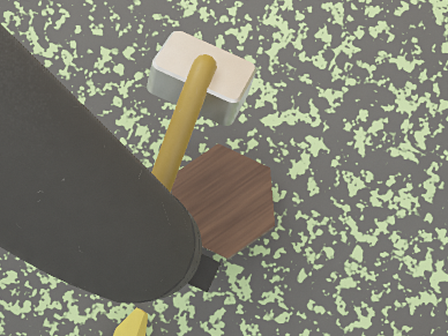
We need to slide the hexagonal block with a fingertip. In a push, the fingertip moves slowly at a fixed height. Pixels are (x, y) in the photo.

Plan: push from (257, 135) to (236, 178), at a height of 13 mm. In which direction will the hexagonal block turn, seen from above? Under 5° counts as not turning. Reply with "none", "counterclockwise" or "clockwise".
none
